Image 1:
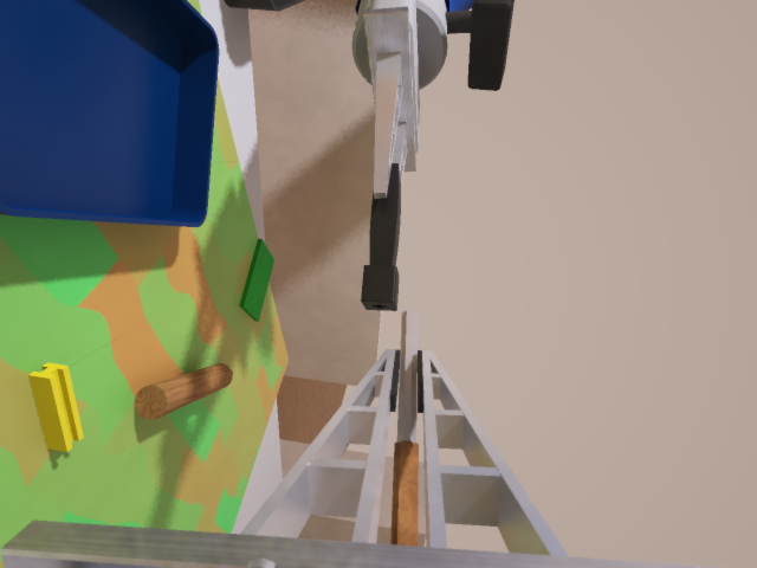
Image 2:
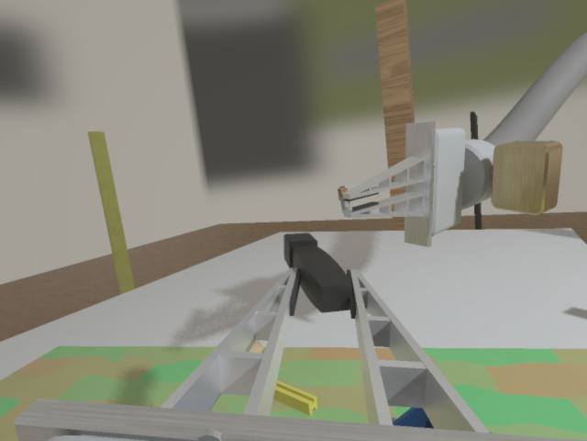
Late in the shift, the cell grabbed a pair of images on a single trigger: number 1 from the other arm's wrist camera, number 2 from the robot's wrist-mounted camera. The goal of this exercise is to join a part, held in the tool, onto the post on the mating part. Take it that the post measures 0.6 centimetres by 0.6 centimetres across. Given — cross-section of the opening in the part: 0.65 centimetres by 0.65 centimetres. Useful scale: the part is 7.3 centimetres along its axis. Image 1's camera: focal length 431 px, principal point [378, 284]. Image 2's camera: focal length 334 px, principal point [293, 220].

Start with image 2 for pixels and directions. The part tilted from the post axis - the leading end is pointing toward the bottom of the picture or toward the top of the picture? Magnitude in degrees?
down, 3 degrees
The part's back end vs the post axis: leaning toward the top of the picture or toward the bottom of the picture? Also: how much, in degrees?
up, 3 degrees
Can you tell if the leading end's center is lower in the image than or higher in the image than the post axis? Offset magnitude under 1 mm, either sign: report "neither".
lower
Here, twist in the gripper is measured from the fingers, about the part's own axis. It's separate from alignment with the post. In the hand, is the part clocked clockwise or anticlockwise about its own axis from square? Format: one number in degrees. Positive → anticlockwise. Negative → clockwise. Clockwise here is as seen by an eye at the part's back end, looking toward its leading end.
0
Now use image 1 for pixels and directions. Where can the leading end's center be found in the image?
[379, 306]
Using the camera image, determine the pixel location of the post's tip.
[409, 312]
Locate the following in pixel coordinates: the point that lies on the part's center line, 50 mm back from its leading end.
[386, 209]
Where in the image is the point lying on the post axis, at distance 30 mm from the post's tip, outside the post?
[411, 250]
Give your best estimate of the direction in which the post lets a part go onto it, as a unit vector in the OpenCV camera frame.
[-0.06, 0.82, -0.57]
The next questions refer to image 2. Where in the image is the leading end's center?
[296, 246]
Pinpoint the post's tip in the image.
[347, 211]
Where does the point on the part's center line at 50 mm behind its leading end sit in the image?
[320, 276]
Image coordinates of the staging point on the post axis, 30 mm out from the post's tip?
[350, 223]
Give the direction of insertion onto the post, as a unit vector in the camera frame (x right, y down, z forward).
[0.10, -0.24, 0.97]
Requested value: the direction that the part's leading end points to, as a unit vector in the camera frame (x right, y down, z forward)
[-0.19, -0.19, 0.96]
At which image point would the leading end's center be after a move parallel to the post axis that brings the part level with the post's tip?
[300, 235]
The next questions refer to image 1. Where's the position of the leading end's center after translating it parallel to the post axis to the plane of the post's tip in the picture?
[376, 347]
